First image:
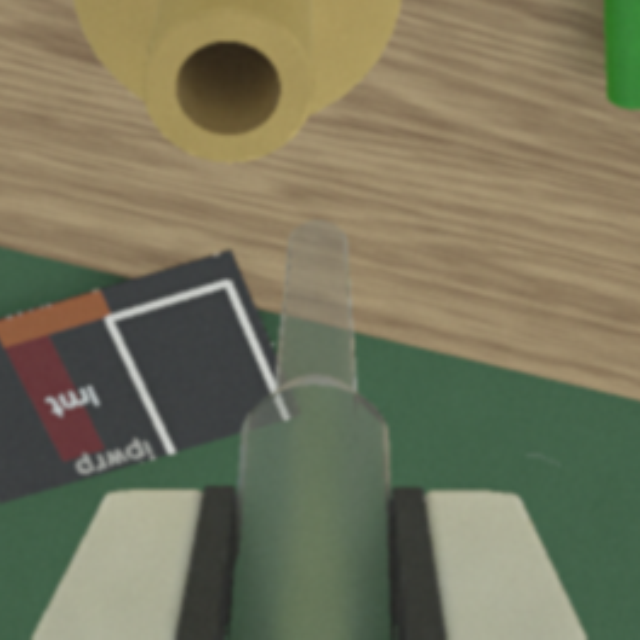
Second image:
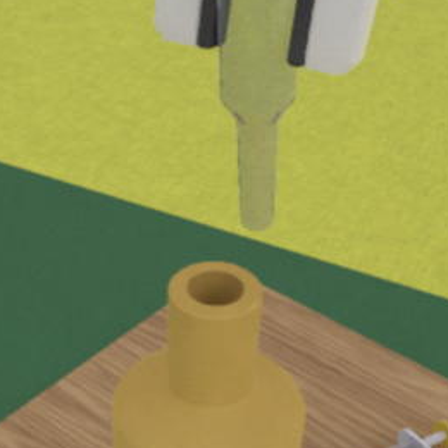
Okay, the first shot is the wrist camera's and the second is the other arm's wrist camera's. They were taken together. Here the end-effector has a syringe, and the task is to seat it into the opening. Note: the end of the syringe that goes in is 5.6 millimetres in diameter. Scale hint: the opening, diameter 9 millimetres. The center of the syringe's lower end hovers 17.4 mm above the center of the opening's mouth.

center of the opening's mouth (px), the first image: [228, 88]
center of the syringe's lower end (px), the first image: [318, 243]
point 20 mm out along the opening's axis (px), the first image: [217, 205]
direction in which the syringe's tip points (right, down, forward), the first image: [-0.03, -0.52, 0.85]
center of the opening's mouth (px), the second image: [215, 288]
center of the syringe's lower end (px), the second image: [257, 220]
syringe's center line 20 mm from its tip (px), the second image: [257, 96]
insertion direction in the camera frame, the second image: [-0.01, 0.70, 0.72]
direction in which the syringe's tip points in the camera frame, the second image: [0.06, 0.62, 0.78]
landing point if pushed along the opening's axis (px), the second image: [248, 318]
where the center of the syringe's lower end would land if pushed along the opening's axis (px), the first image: [315, 139]

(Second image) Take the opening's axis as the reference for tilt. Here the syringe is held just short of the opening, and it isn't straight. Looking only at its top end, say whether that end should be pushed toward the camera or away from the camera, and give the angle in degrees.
Away from the camera, 7°

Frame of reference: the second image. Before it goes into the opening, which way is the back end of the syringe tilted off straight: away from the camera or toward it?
The back end is tilted 7° toward the camera.

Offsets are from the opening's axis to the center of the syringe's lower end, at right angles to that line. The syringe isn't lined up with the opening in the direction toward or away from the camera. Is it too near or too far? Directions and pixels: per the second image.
Too near

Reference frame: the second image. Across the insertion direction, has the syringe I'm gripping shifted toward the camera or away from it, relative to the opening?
It has shifted toward the camera.

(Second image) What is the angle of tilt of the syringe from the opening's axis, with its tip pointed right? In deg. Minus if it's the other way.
4

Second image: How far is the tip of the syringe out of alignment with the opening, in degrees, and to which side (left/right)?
4 degrees, right

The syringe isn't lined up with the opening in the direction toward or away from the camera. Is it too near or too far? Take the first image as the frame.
Too far

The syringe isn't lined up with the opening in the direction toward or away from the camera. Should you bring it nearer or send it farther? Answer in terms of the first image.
Nearer
